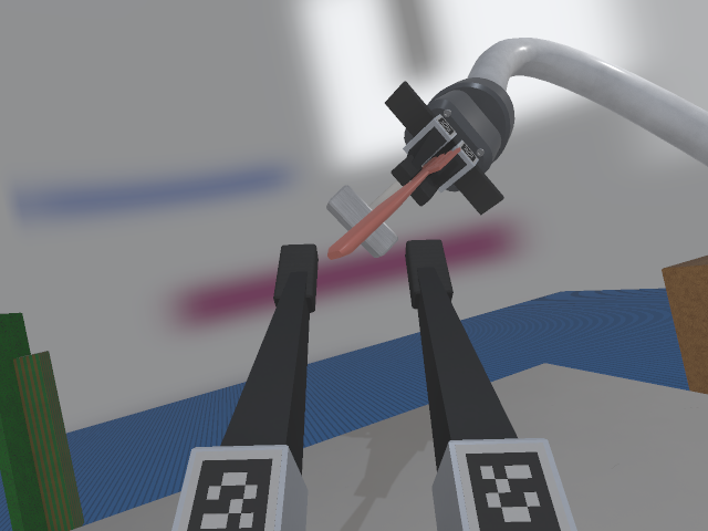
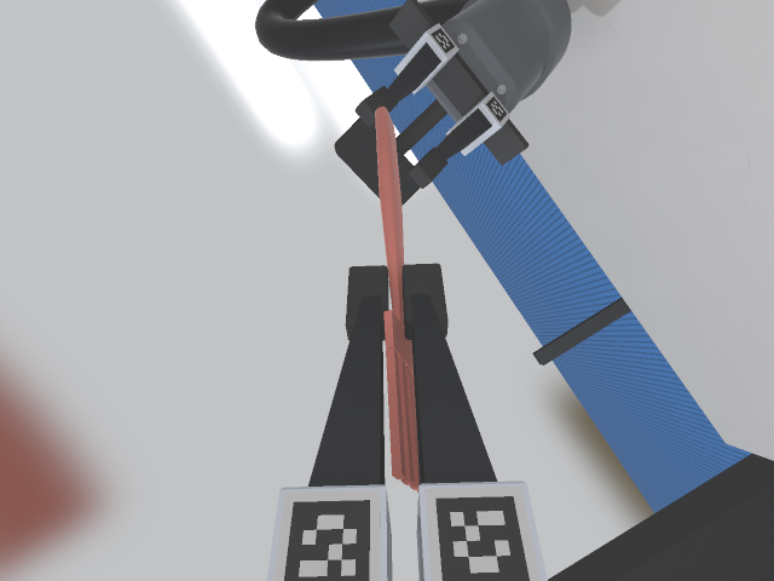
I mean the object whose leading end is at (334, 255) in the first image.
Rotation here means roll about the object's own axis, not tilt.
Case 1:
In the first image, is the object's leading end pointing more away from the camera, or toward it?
Toward

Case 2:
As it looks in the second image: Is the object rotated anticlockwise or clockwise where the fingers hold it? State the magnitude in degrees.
19° anticlockwise
